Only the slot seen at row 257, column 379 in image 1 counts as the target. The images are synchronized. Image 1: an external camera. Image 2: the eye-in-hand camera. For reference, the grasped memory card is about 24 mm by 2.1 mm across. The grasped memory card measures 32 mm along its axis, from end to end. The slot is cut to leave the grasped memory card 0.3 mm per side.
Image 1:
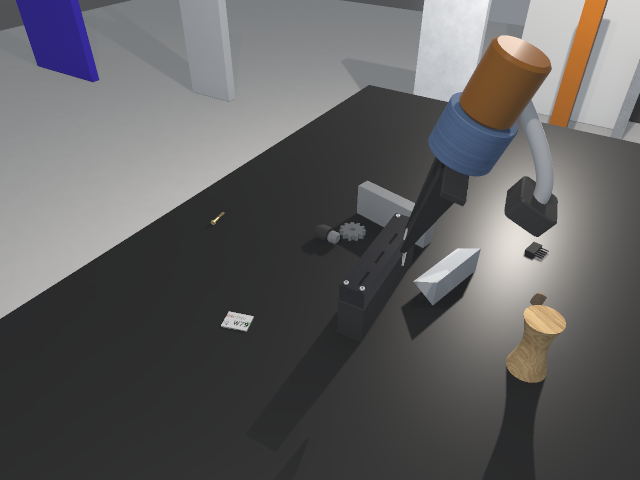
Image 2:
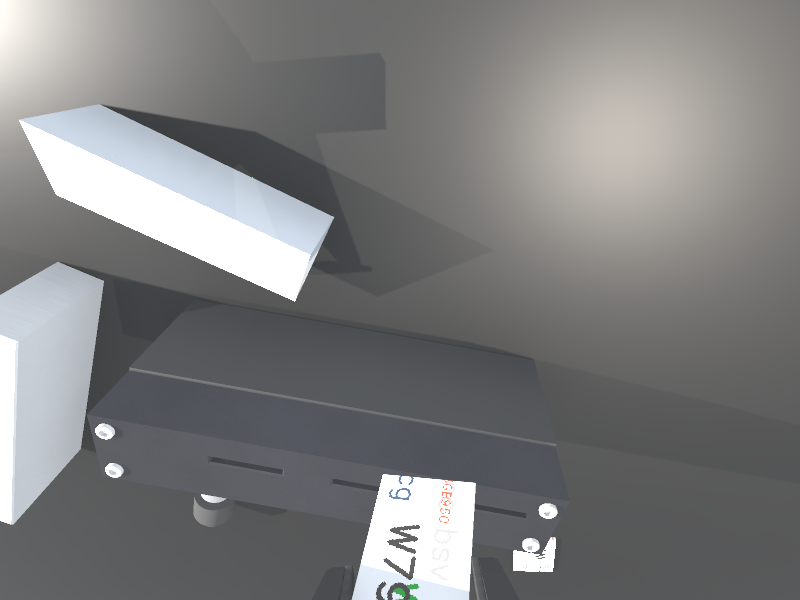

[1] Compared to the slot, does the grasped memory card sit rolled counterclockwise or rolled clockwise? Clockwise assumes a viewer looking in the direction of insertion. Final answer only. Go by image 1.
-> Counterclockwise
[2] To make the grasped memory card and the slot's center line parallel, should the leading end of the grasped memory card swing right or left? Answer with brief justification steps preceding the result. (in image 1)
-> Leading end at (404, 259)
30 mm back along its center line: (405, 235)
If it were straight, that would be at (407, 237)
The difference has a component of 1.6 px left
At about 0.98 px/mm, that's 1.6 / 0.98 = 1.6 mm
Its rear end leans asin(1.6 / 30) = 3° that way, so its leading end points right
Answer: Left
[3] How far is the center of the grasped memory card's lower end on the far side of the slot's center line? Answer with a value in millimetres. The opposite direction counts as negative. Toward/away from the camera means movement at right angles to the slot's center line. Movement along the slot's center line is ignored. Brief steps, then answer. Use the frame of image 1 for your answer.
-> Image 1: leading end at (404, 259), slot at (379, 257)
Image 2: leading end at (428, 480), slot at (368, 488)
Let g be the gap along the axis, d the offset away from image 1's camera, and s the offset to the right in image 1
s ≈ 26.9 mm
In image 1 it looks -0.4 mm out along the axis: 0.78 g + 0.62 d - 0.02 s = -0.4
In image 2 it looks 14.9 mm across the axis (right is positive): -0.95 d - 0.32 s = 14.9
Solving: g = 19.8 mm, d = -24.7 mm
Answer: -24.7
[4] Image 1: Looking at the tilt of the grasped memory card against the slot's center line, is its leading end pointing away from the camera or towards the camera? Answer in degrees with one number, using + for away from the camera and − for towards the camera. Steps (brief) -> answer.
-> Leading end at (404, 259)
30 mm back along its center line: (405, 235)
If it were straight, that would be at (407, 237)
The difference has a component of 1.8 px away from the camera
At about 0.57 px/mm, that's 1.8 / 0.57 = 3.2 mm
Its rear end leans asin(3.2 / 30) = 6° that way, so its leading end points towards the camera
Answer: -6
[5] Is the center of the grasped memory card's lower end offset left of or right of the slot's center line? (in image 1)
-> Right
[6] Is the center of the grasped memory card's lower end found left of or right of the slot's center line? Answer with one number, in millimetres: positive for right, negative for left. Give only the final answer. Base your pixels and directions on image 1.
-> +26.9
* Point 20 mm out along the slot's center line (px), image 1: (380, 243)
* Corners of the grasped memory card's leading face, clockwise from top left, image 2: (383, 473), (475, 482), (475, 487), (384, 478)
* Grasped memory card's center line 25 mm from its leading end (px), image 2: (413, 581)
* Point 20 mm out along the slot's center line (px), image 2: (358, 546)
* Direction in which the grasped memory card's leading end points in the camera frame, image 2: [0.18, -0.55, 0.82]
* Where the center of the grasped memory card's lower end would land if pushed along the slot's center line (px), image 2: (430, 424)
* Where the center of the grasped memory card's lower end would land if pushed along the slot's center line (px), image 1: (402, 273)
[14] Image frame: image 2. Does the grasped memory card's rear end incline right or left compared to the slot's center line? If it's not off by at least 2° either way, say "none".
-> Left
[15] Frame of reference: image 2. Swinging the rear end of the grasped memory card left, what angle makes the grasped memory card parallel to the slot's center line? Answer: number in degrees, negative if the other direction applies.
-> -5
